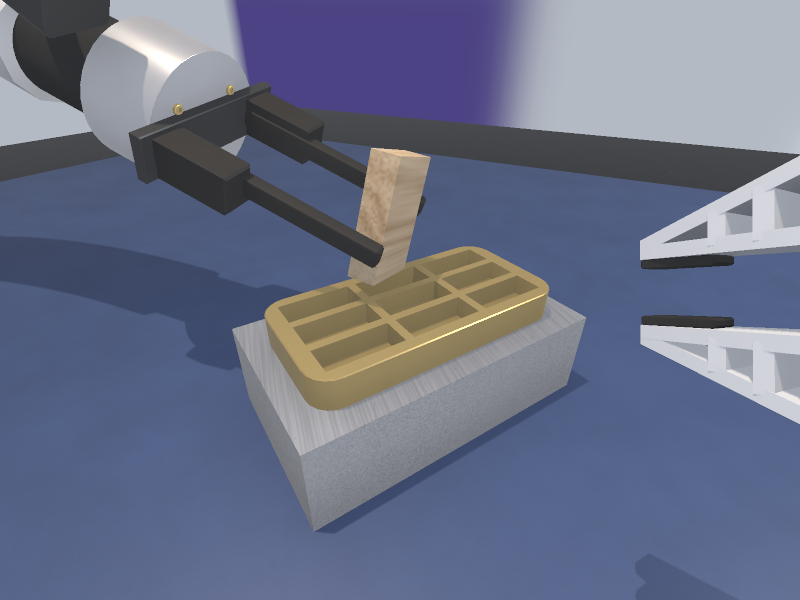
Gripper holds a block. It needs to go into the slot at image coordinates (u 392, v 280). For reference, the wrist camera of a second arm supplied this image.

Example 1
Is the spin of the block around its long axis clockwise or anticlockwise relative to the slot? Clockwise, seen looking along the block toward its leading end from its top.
anticlockwise
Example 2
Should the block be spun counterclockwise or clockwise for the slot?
Clockwise
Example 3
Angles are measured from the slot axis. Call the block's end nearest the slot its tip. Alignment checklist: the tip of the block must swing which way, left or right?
right
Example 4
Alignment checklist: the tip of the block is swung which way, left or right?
left
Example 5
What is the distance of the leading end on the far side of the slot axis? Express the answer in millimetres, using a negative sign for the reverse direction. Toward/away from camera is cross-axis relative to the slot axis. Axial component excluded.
-5
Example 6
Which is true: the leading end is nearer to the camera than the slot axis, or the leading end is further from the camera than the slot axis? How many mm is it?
nearer, 5 mm
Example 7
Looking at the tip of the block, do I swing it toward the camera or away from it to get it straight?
Away
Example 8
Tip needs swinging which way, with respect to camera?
Away from the camera.
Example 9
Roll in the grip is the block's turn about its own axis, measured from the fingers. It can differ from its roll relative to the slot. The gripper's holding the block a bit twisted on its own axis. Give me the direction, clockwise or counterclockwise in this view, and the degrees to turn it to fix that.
Counterclockwise, 2°
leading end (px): (377, 272)
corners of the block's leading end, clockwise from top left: (347, 276), (381, 260), (403, 269), (373, 286)
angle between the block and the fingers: 78°
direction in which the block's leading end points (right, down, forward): [-0.22, 0.89, 0.39]
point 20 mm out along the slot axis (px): (392, 245)
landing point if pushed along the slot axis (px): (377, 285)
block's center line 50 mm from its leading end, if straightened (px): (375, 171)
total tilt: 15°
